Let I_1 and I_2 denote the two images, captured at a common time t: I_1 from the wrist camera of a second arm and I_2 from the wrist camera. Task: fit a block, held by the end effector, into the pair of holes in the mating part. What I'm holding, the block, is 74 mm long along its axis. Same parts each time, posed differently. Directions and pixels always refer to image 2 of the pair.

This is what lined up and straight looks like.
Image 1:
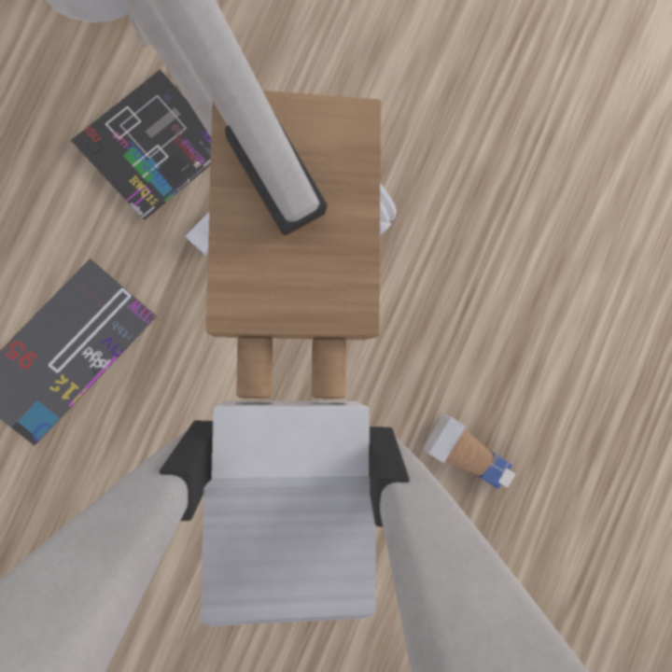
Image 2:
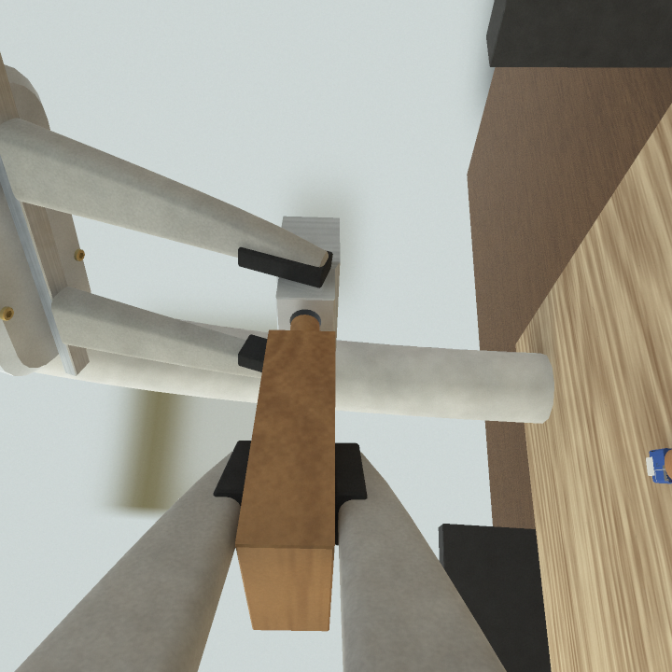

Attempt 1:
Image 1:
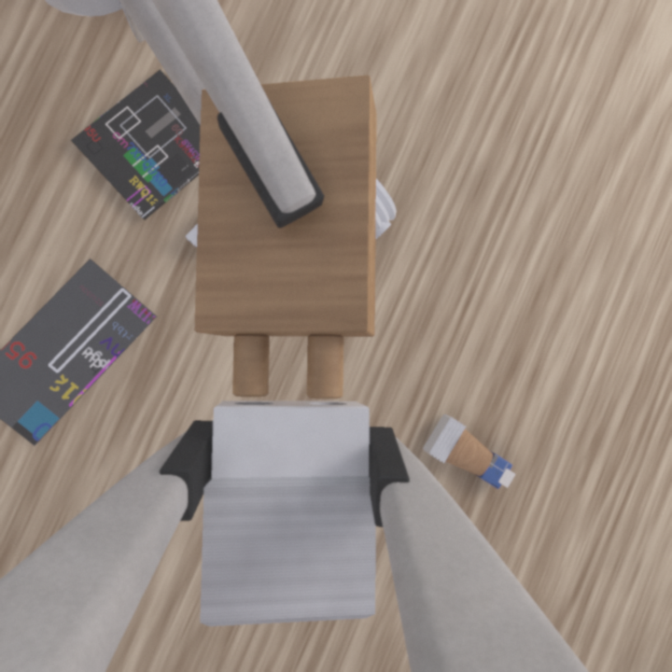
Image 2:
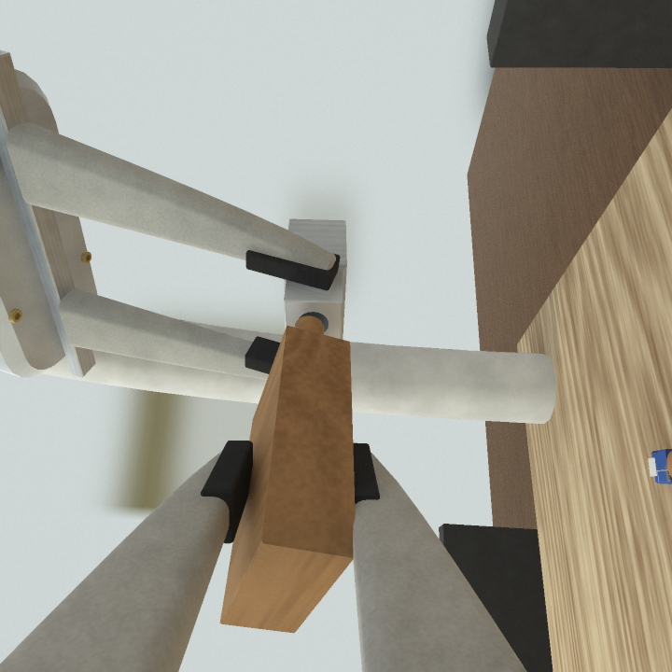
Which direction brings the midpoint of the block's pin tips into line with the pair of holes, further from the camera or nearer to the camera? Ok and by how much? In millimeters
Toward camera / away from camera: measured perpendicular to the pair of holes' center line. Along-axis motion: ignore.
further, 1.0 mm
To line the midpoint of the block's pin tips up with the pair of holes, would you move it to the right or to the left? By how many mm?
right, 3.8 mm

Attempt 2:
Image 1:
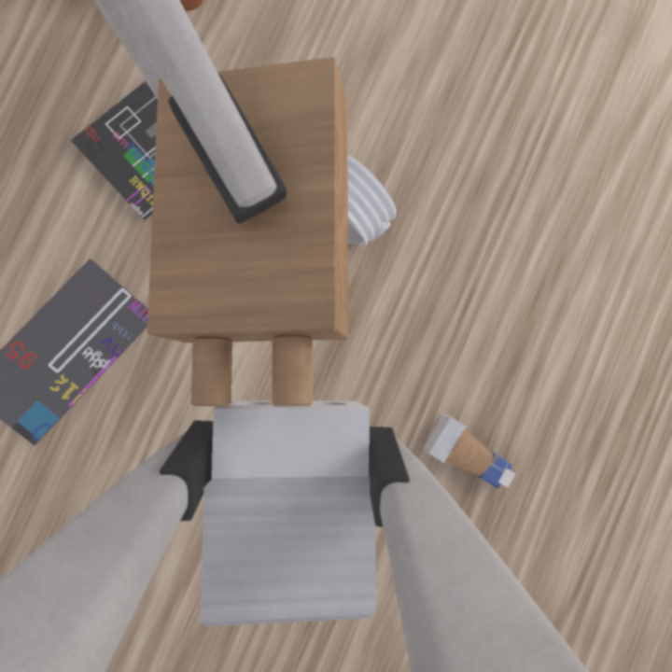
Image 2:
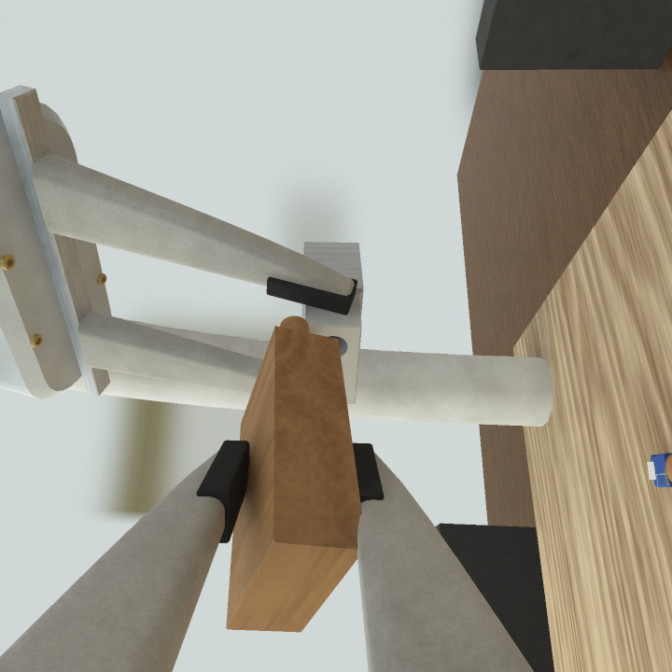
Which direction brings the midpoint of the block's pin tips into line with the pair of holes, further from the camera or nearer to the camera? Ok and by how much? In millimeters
further, 9.1 mm
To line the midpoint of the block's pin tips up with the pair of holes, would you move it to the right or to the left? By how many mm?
right, 14.9 mm
